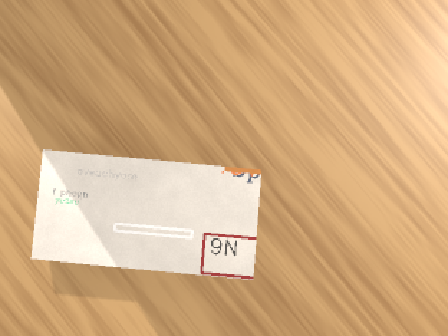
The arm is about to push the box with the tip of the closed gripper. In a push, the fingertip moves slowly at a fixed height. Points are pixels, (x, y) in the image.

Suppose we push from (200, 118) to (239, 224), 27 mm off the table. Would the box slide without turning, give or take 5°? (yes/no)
no
